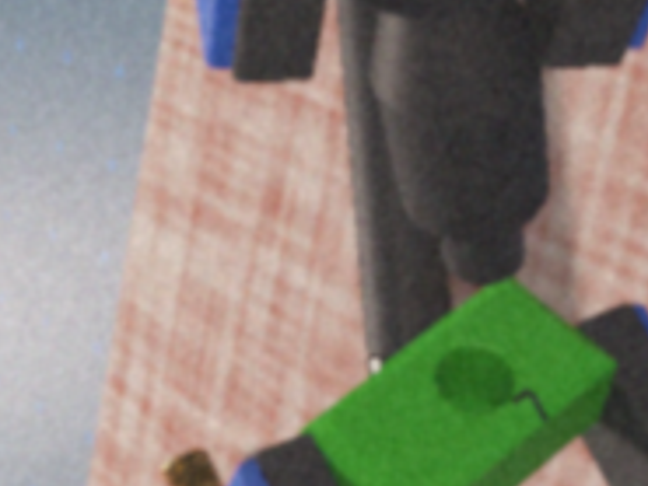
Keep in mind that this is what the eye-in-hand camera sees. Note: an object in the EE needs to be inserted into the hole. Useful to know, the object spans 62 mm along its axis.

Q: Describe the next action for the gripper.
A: Tilt the object's rear end 10° right, pivoting on its tip. Shift the object 1 mm right and 3 mm towards the camera. Then guide it straight in.
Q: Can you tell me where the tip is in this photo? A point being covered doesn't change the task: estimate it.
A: (485, 255)
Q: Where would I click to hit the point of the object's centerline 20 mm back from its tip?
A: (467, 137)
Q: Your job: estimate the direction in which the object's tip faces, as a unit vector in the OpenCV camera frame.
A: [0.24, 0.71, 0.66]
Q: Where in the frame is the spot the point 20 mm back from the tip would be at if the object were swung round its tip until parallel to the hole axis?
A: (502, 143)
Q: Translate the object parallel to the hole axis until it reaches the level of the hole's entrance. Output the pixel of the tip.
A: (470, 356)
